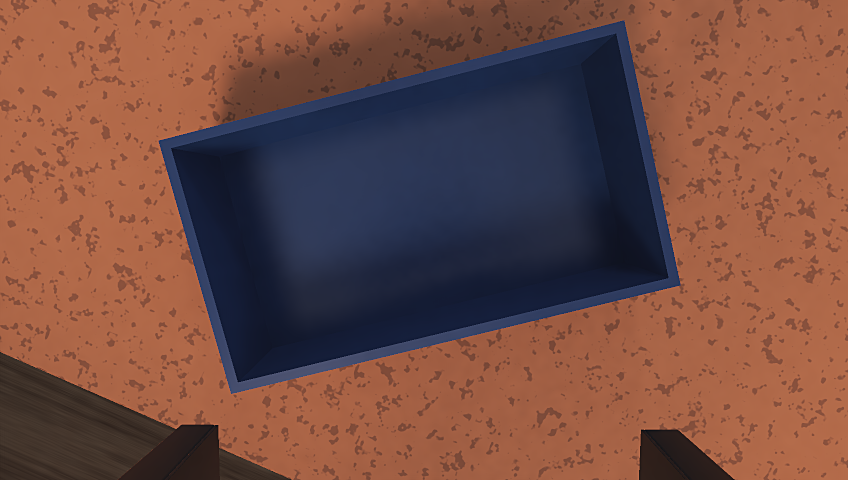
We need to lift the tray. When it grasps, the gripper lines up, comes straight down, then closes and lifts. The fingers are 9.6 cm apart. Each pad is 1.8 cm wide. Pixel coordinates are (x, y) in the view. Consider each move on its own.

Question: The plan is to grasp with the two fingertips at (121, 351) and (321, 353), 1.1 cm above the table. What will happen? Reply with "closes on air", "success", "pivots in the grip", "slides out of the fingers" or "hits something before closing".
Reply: hits something before closing

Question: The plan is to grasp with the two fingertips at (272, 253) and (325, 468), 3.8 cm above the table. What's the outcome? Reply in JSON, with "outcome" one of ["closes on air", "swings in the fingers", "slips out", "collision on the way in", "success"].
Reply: {"outcome": "success"}

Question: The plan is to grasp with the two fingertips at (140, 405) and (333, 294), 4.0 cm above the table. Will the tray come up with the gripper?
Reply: Yes.
